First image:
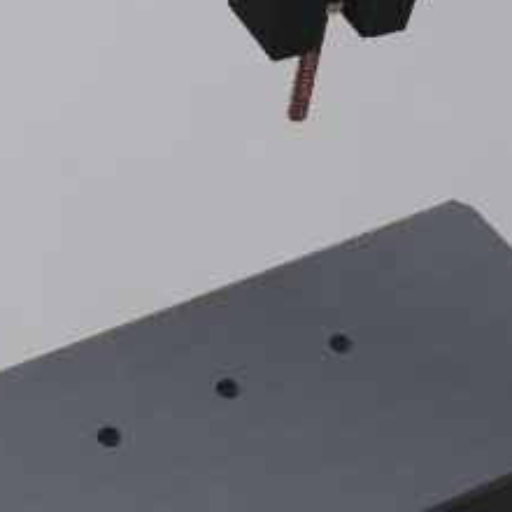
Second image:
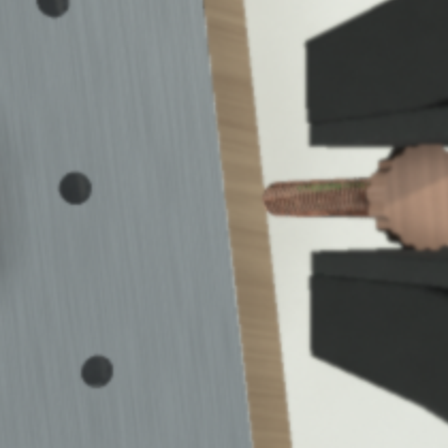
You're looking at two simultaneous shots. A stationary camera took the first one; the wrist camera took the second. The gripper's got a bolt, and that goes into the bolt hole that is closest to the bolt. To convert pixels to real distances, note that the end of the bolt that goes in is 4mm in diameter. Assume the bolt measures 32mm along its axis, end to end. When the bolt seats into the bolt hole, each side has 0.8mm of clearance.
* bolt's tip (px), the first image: (296, 116)
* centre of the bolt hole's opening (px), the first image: (228, 389)
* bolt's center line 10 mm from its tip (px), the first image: (304, 77)
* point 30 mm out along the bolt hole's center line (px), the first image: (247, 296)
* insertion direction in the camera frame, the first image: [-0.06, 0.73, 0.68]
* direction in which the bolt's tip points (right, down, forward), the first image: [-0.06, 0.73, 0.68]
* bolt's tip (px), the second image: (277, 199)
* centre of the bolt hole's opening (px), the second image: (75, 188)
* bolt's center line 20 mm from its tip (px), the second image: (363, 197)
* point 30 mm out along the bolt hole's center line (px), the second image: (132, 185)
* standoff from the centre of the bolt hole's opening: 81.1 mm
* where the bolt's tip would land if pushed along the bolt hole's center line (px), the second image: (73, 202)
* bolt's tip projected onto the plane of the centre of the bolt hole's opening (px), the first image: (238, 387)
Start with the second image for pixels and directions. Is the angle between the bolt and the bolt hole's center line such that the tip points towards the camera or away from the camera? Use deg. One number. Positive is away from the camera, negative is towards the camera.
0
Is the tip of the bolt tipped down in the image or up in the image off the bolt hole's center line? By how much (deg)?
0°
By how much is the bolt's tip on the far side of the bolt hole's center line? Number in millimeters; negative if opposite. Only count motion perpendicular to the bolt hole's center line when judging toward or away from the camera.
-0.4
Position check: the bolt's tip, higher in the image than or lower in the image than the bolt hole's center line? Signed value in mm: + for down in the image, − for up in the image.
2.3
